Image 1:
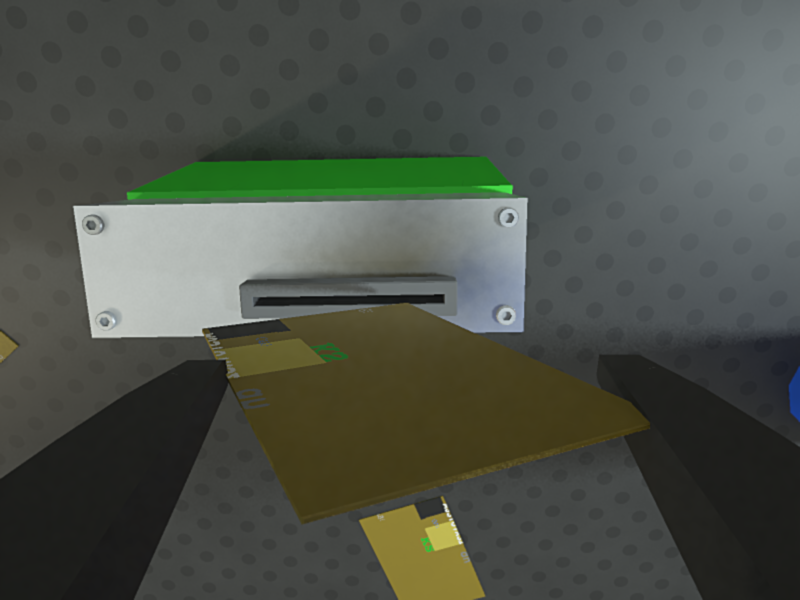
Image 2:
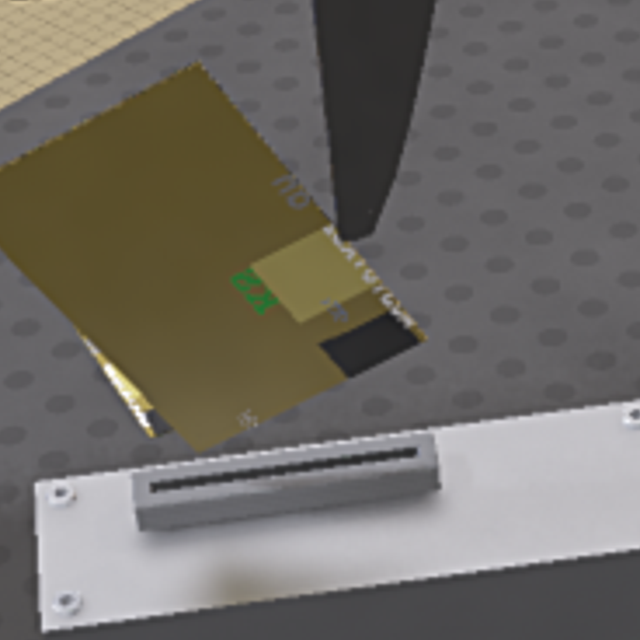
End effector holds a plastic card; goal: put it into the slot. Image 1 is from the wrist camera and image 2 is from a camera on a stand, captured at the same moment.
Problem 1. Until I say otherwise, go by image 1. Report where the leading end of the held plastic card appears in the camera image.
[312, 316]

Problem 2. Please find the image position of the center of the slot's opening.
[348, 300]

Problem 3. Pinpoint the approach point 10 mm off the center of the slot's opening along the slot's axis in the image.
[344, 308]

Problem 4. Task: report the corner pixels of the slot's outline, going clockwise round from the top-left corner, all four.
[252, 297], [444, 294], [444, 303], [253, 306]

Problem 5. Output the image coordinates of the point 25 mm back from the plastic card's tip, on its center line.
[345, 340]

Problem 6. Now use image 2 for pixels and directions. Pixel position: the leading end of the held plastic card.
[311, 396]

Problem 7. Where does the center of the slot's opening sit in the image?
[284, 468]

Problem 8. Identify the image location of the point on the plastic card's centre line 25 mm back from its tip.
[247, 324]

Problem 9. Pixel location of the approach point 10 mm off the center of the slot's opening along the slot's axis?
[280, 435]

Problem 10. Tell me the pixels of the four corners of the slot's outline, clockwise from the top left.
[150, 482], [417, 445], [419, 455], [150, 492]

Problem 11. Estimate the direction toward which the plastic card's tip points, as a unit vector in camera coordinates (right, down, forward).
[0.48, 0.58, 0.66]

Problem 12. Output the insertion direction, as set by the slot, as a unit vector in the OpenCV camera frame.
[0.05, 0.72, 0.70]

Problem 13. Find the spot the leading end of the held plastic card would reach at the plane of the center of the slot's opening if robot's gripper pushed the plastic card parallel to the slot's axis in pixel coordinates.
[319, 467]

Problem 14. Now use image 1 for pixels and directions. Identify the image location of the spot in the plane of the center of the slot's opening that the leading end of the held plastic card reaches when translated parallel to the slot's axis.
[323, 298]

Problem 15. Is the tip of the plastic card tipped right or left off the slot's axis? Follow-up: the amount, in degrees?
26.0° left

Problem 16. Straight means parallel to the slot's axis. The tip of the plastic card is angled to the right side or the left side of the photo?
It is angled to the left side.

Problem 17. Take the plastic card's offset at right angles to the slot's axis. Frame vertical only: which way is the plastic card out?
Toward the top

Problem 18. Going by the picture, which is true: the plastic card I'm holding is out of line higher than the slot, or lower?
higher

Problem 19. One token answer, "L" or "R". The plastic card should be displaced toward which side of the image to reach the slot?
R

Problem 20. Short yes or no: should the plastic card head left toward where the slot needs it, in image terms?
No

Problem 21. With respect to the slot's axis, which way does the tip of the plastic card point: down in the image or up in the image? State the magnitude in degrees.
0.8° down

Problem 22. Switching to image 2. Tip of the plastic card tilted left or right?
Right

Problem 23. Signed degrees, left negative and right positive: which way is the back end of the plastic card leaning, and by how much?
-26.0°
